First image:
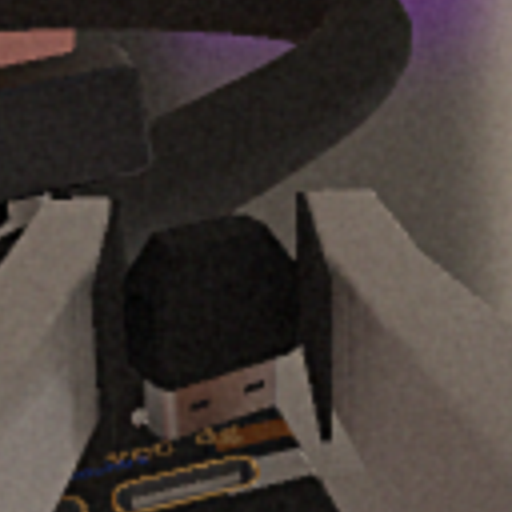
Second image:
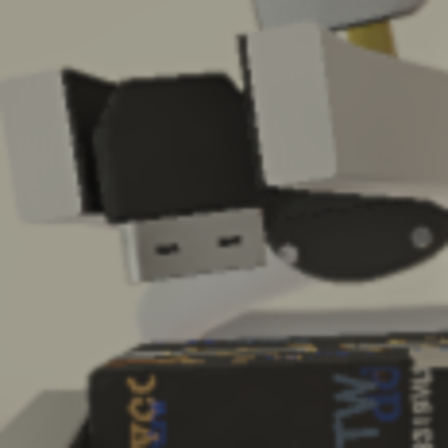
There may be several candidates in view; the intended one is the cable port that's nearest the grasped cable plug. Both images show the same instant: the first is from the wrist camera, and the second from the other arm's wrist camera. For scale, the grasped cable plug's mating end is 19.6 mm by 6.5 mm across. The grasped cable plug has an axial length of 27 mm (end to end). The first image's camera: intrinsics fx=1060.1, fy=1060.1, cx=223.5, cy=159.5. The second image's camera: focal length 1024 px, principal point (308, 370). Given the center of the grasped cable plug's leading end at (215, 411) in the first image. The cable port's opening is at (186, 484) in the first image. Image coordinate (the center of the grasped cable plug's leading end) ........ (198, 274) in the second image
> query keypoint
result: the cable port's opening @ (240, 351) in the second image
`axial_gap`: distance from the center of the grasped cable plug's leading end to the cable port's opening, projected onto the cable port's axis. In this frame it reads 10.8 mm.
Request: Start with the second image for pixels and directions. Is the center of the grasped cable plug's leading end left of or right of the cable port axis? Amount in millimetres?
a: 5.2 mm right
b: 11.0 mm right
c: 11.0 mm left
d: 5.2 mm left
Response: d
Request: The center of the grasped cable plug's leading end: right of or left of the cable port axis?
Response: Left
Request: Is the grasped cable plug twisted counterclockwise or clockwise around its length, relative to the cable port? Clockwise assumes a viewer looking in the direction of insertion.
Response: Counterclockwise
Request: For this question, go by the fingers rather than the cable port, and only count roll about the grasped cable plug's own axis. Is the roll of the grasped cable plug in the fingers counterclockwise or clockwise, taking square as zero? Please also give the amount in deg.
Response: 30.5° counterclockwise
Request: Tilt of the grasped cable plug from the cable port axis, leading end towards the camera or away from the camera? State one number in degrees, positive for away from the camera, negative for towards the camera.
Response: -0.7
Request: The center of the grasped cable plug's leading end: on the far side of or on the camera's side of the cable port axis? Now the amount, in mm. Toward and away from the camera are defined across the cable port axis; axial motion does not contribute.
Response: 1.5 mm to the far side
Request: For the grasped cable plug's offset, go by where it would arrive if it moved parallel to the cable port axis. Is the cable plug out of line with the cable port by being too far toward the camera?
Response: No
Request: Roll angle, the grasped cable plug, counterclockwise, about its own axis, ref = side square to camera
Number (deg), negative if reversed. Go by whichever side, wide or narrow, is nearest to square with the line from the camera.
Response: 11.1
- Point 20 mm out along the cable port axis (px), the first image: (167, 357)
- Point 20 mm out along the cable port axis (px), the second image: (233, 205)
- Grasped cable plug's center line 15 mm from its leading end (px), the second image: (182, 165)
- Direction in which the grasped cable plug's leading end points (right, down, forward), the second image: [0.13, 0.98, 0.11]
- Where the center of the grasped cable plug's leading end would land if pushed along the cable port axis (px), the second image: (202, 352)
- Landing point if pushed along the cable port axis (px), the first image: (224, 479)
